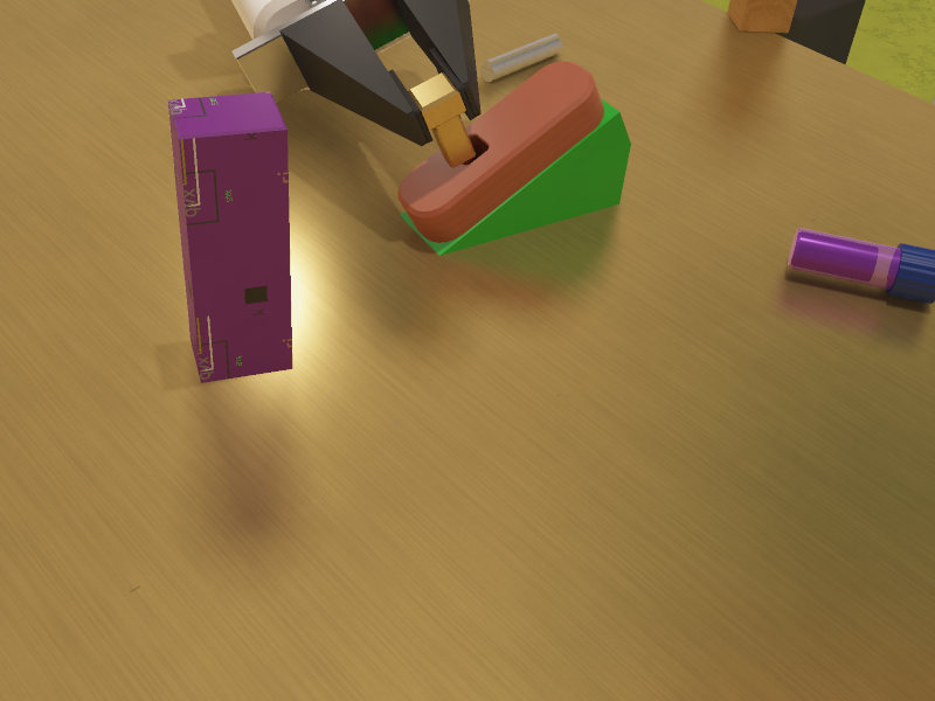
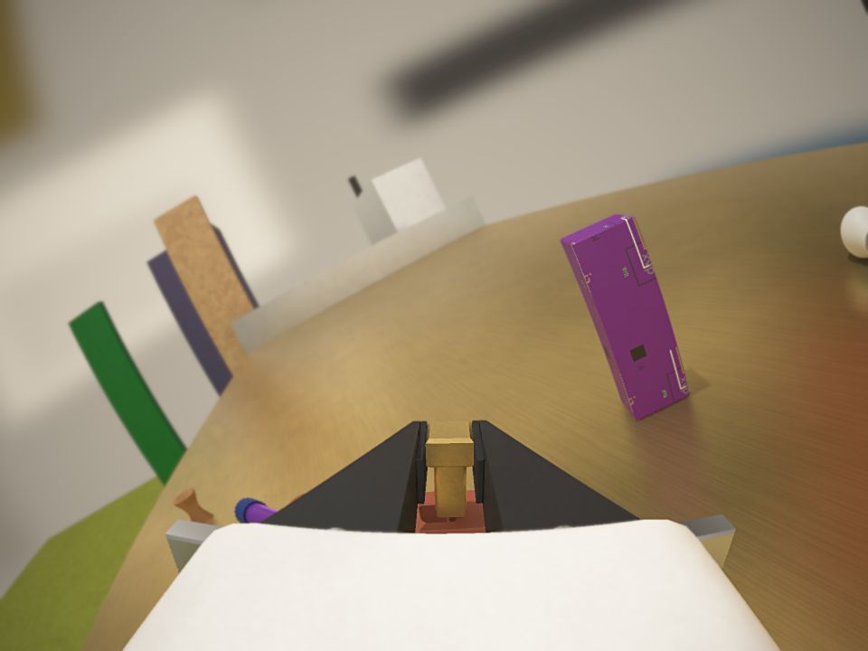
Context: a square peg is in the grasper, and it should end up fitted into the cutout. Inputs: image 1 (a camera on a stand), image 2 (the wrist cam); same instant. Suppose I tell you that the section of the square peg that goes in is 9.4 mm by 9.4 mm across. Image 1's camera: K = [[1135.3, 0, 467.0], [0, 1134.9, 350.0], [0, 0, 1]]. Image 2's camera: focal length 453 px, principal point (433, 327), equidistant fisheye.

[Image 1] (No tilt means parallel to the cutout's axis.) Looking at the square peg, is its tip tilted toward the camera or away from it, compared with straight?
toward
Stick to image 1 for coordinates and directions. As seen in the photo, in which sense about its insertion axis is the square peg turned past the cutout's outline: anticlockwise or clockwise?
clockwise
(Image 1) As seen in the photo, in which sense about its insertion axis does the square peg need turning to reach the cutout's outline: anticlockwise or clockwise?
anticlockwise
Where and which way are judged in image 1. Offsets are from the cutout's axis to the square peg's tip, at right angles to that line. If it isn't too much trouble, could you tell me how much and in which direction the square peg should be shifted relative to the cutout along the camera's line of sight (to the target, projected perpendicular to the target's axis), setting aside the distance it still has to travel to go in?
1 mm away from the camera
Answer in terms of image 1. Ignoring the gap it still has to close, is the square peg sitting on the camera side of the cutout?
Yes
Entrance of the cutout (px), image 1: (469, 149)
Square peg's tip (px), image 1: (459, 155)
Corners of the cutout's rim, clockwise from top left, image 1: (449, 151), (473, 132), (490, 146), (466, 165)
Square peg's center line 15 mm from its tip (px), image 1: (445, 121)
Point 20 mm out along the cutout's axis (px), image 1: (448, 106)
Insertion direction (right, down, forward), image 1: [0.35, 0.53, 0.77]
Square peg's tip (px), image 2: (450, 510)
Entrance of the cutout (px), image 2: (437, 512)
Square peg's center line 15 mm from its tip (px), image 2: (450, 469)
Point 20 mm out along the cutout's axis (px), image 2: (441, 455)
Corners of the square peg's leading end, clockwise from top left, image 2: (437, 502), (463, 502), (464, 517), (437, 517)
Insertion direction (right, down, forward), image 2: [-0.05, 0.98, 0.17]
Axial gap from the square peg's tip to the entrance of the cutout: 1 mm
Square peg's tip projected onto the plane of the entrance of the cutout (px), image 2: (450, 511)
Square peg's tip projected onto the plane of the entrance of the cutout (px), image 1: (460, 157)
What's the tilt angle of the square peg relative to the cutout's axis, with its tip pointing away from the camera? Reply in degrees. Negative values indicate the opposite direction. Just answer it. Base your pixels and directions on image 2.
3
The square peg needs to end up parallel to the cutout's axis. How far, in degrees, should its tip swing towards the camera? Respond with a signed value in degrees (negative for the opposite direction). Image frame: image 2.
3
